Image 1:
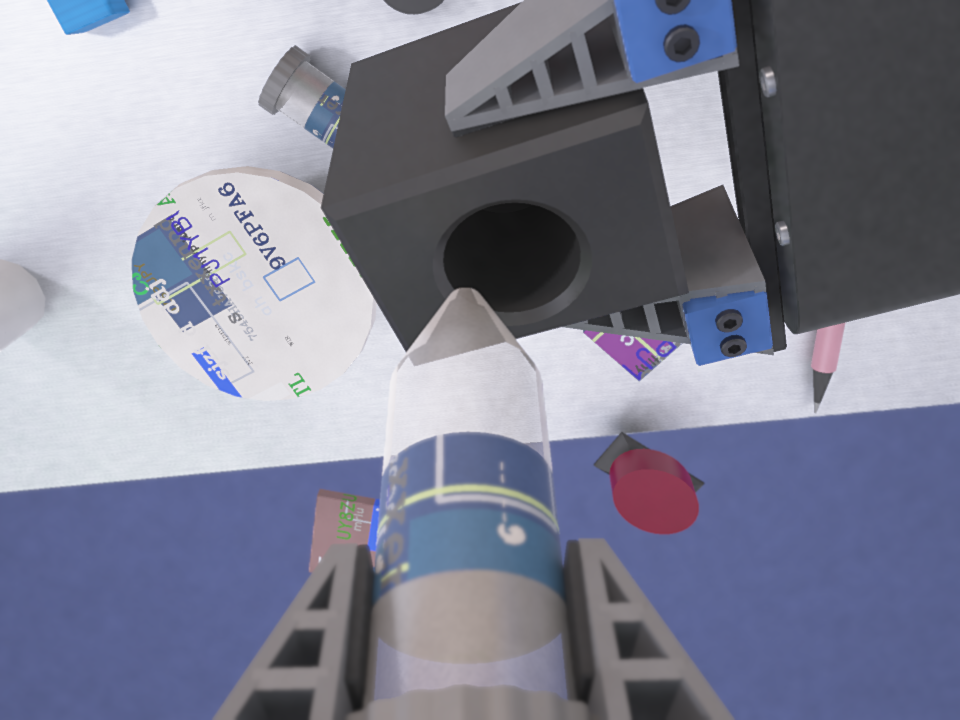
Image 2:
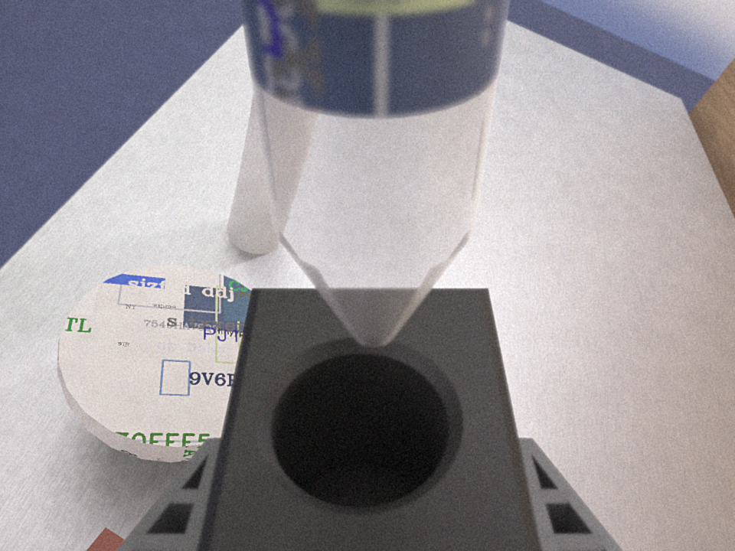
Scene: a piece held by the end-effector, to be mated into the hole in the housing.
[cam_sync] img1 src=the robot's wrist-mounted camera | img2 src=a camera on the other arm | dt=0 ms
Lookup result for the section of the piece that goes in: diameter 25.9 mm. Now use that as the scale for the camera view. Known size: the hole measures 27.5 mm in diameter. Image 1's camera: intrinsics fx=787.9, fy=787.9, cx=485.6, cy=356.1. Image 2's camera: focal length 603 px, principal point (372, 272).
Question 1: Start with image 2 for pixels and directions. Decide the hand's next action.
Move the piece 2.3 mm left and 9.2 mm toward the camera. Then slide it straight in.
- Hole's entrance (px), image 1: (512, 267)
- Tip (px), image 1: (465, 300)
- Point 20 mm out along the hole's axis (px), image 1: (518, 336)
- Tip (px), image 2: (373, 331)
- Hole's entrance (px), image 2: (359, 414)
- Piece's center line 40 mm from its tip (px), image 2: (374, 85)
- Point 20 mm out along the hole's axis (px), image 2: (357, 326)
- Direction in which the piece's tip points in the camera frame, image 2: [0.00, 0.73, 0.68]
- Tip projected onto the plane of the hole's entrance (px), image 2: (373, 366)
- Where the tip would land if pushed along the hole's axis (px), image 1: (464, 272)
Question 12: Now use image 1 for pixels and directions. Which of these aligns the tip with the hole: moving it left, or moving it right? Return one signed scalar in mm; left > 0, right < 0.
-9.5
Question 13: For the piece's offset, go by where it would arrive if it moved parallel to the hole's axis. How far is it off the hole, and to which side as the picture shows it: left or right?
9.5 mm to the left
